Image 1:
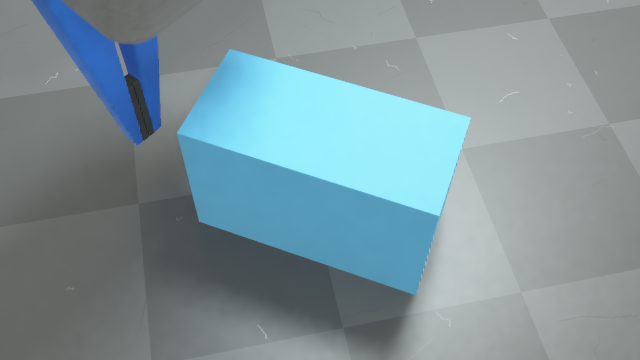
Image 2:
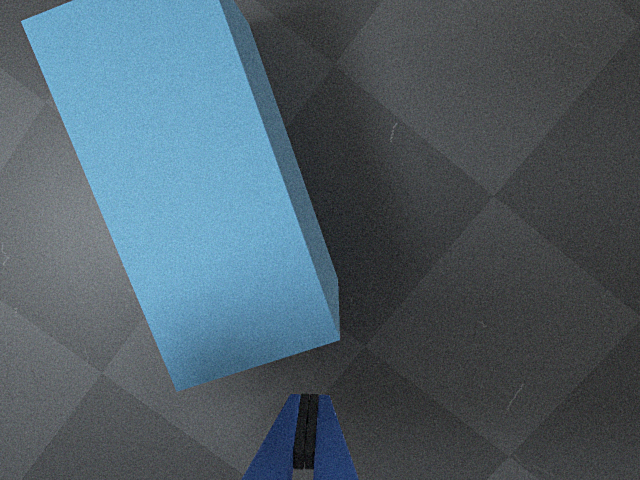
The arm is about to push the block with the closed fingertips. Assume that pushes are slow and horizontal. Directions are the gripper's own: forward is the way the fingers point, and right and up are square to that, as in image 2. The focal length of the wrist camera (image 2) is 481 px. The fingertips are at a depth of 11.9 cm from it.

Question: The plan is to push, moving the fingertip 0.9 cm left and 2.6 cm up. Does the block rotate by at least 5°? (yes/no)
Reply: no

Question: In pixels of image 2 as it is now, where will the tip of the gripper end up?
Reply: (270, 298)

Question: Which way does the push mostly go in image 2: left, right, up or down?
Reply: up
